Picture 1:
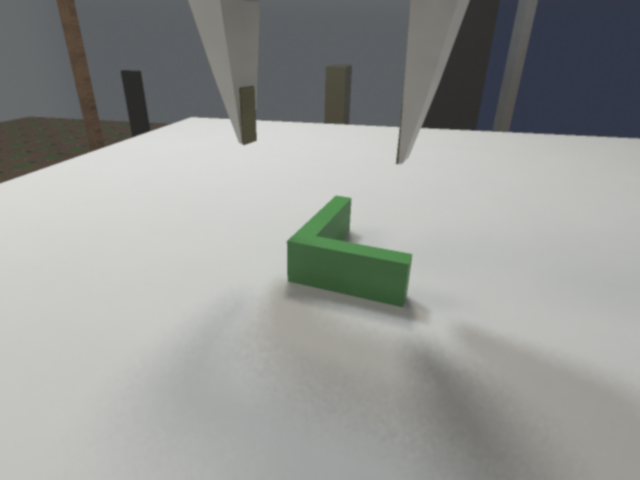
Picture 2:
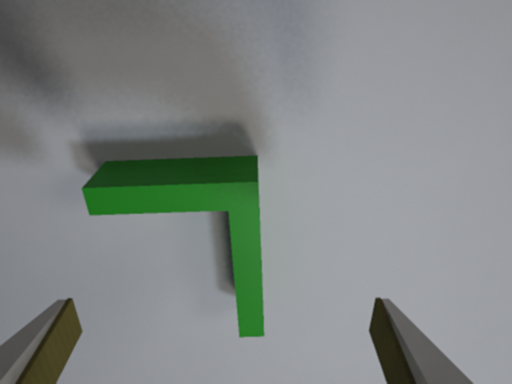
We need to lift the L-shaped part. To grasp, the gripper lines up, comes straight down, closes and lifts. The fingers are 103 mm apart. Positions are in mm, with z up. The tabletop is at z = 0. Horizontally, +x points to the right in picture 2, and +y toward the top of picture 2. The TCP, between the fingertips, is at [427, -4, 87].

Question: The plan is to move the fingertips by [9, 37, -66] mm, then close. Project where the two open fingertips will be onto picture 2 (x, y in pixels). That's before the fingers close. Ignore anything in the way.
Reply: [140, 146] and [363, 146]

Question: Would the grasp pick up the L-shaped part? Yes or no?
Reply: No
